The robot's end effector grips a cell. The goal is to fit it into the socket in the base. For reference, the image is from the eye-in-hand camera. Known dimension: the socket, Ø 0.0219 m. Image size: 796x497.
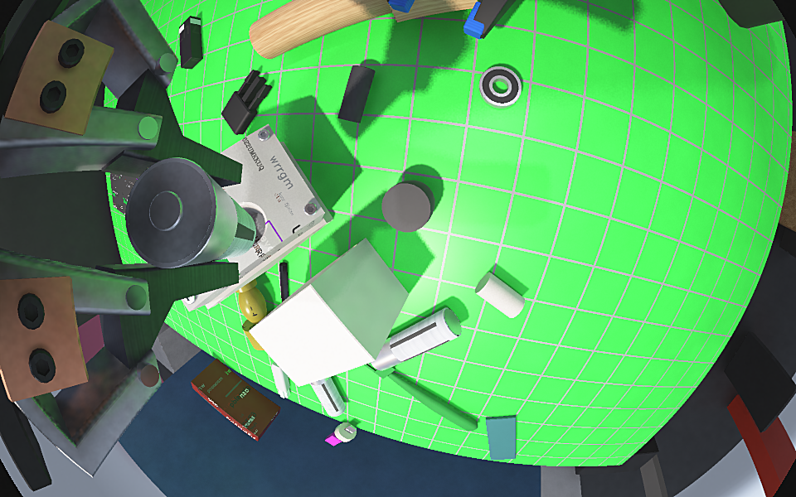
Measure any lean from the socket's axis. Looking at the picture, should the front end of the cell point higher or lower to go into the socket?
lower
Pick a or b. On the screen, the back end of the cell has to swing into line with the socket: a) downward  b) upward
b
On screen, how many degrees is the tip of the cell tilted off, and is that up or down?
3°, up
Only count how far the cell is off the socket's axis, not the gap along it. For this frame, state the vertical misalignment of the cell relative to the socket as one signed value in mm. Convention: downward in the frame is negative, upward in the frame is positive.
-6.3 mm
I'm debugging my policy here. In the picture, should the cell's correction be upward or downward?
Upward
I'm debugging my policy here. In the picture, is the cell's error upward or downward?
Downward
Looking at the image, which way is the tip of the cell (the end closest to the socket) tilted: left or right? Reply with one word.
left
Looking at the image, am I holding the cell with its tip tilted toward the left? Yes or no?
Yes
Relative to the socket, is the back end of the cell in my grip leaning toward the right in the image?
Yes
